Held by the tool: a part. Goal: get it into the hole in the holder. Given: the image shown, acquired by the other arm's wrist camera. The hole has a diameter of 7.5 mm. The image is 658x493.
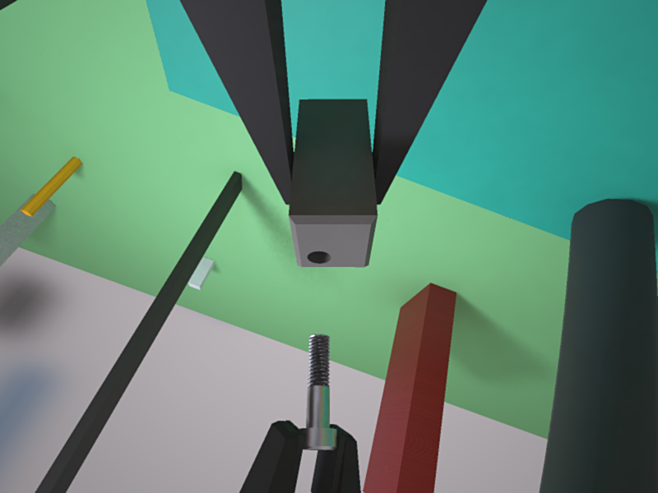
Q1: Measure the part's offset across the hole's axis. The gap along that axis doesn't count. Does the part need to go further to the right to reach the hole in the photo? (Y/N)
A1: N
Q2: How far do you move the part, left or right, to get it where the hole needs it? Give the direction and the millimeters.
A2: 1 mm left
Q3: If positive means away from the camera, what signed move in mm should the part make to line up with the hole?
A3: -3 mm
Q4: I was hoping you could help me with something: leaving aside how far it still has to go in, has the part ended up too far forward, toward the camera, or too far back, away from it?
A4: back
